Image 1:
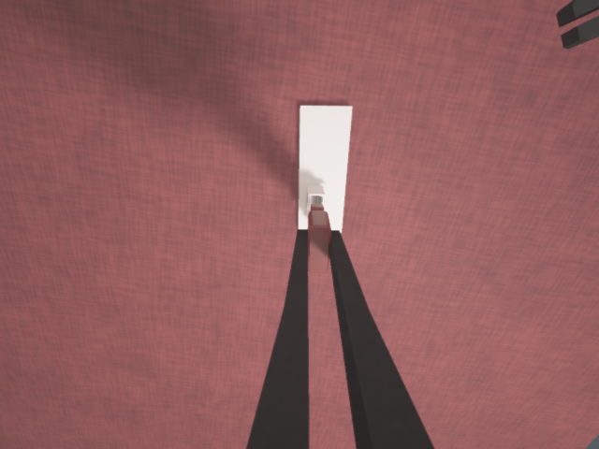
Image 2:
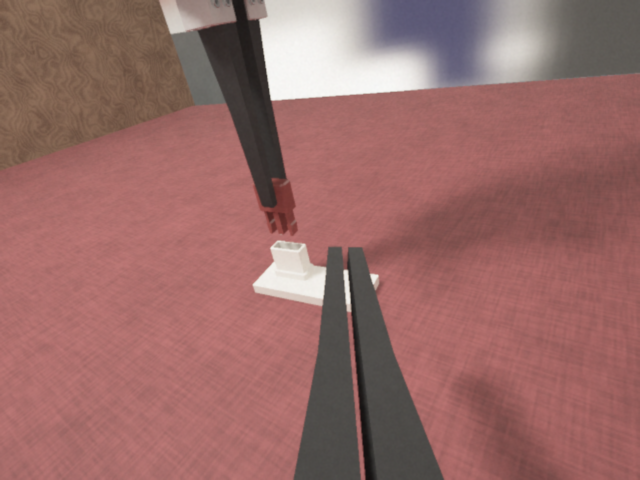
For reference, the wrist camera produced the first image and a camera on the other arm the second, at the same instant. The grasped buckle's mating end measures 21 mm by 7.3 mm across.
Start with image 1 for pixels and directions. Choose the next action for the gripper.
It's lined up and straight, so push it straight in.
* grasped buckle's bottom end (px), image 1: (316, 219)
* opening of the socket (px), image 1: (315, 212)
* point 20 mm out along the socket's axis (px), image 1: (316, 224)
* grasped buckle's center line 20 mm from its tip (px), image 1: (317, 233)
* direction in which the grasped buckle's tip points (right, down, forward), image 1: [0.03, -0.40, 0.92]
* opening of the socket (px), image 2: (287, 246)
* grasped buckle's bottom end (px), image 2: (284, 232)
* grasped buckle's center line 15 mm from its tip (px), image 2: (279, 213)
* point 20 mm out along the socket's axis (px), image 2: (281, 221)
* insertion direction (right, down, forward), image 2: [0.18, 0.84, 0.51]
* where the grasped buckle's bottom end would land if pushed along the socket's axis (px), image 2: (287, 246)
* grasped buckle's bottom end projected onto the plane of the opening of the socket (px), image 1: (315, 212)
